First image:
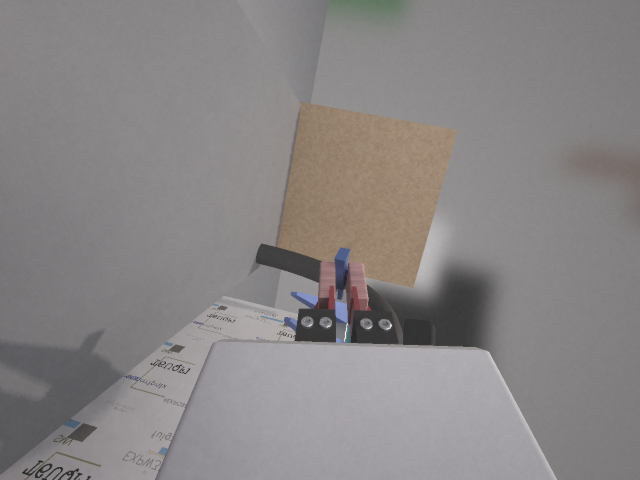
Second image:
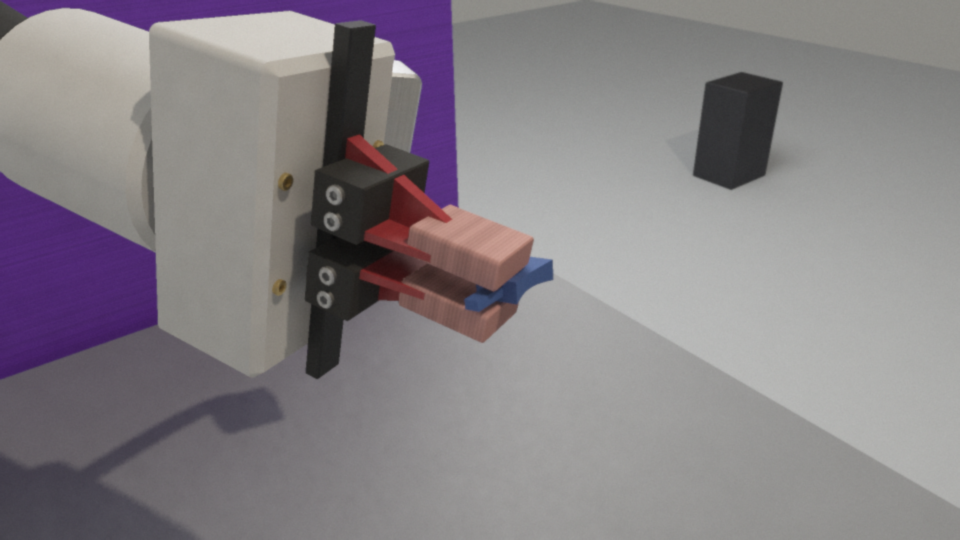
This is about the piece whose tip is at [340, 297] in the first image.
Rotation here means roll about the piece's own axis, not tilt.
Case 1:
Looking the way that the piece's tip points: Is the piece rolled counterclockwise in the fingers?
no

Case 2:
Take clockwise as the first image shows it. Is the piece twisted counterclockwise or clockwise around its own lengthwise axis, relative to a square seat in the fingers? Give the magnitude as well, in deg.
17.1° clockwise

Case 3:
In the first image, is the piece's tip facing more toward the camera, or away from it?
away
